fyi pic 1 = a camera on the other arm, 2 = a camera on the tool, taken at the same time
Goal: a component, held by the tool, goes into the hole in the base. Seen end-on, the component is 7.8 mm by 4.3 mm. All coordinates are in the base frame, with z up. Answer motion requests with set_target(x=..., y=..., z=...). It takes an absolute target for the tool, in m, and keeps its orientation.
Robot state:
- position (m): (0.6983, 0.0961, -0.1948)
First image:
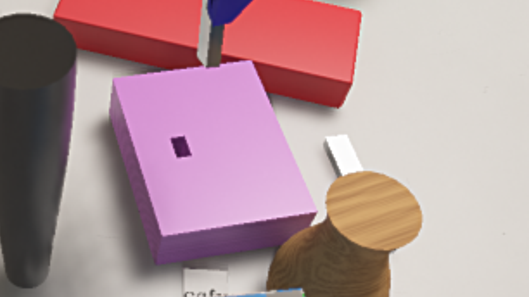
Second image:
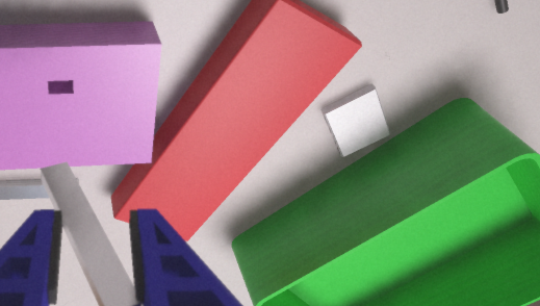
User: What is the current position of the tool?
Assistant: (0.6983, 0.0961, -0.1948)
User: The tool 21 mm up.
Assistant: set_target(x=0.6983, y=0.0961, z=-0.1738)
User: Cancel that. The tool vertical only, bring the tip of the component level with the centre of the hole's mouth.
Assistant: set_target(x=0.6983, y=0.0961, z=-0.2374)
